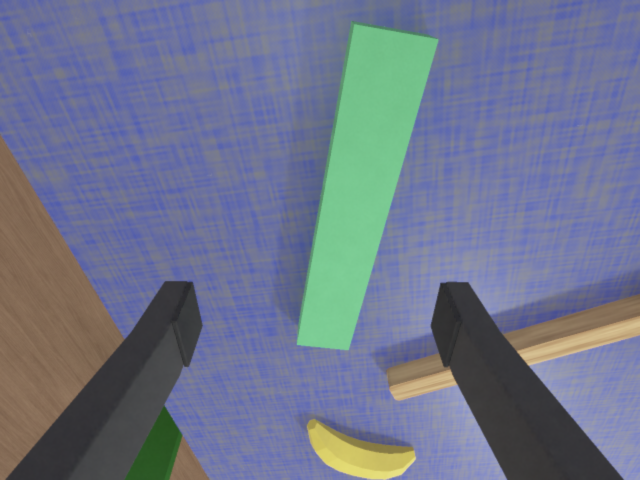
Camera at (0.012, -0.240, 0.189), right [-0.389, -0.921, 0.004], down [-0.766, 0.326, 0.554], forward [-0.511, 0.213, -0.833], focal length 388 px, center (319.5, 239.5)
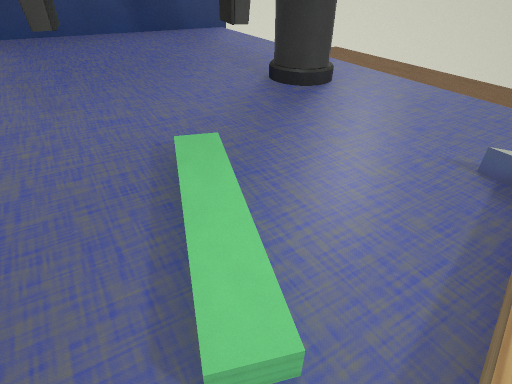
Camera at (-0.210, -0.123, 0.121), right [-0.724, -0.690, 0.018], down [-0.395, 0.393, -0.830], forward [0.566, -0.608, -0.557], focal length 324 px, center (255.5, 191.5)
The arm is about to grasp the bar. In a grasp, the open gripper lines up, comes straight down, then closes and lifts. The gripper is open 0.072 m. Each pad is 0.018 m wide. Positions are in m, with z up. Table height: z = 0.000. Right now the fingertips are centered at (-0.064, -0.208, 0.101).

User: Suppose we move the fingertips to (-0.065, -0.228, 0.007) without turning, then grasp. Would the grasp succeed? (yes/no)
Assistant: yes

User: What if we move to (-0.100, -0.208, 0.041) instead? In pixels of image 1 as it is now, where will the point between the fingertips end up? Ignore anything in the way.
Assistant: (346, 269)

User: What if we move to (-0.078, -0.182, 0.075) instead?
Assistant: (271, 303)
